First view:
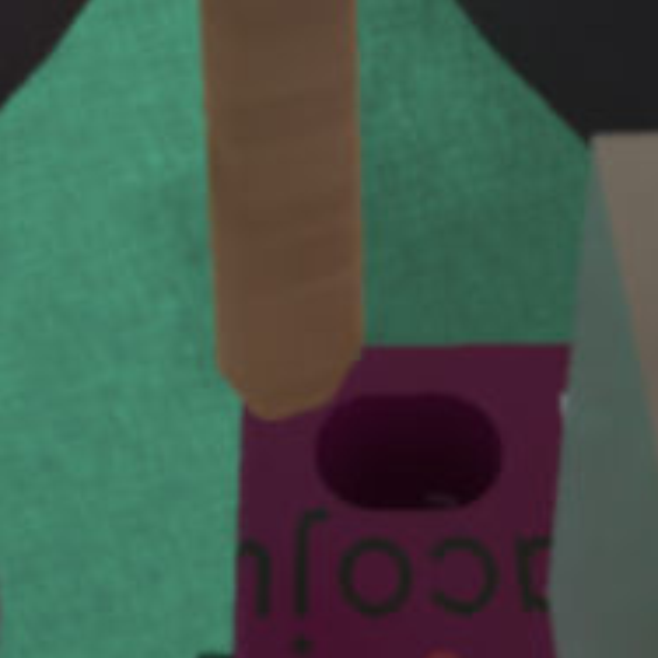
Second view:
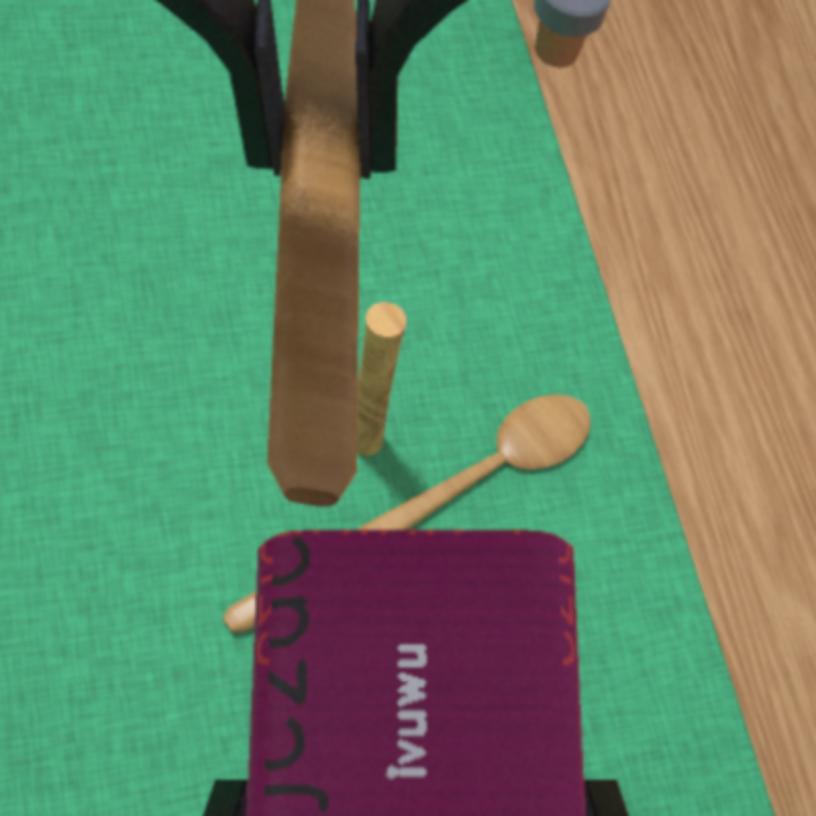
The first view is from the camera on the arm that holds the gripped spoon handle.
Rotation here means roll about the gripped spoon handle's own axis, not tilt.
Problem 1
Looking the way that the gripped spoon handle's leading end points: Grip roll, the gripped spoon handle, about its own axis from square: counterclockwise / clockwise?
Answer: counterclockwise
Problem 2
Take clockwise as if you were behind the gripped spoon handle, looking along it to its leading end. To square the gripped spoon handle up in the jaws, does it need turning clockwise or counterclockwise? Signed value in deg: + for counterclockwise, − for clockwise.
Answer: -18
